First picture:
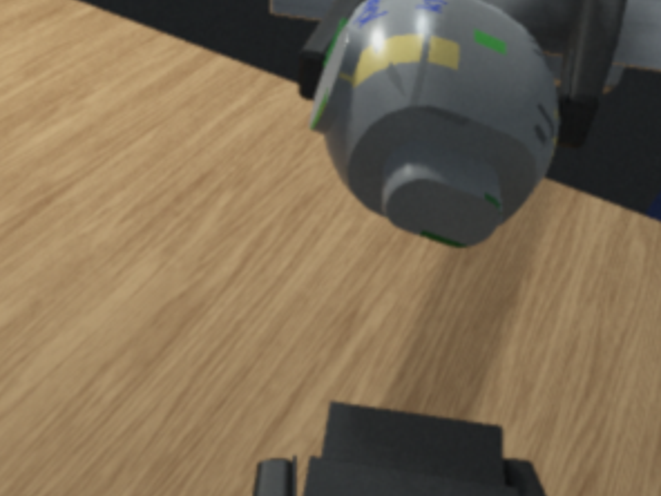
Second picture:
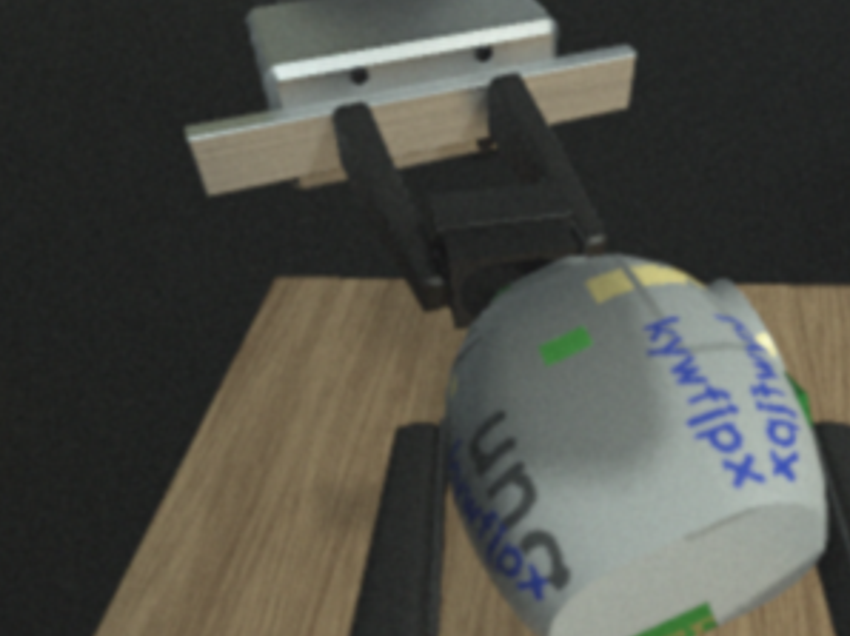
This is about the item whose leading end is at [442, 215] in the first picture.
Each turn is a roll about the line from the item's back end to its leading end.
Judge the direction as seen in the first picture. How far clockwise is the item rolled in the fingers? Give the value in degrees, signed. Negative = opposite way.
22

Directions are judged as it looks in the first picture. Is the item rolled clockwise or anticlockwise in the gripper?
Clockwise

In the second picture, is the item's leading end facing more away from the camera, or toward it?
Away

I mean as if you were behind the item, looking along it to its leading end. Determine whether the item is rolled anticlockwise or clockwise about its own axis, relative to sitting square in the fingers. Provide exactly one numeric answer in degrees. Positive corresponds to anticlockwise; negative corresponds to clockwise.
22

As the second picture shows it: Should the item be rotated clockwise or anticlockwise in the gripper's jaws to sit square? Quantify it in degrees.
22° clockwise
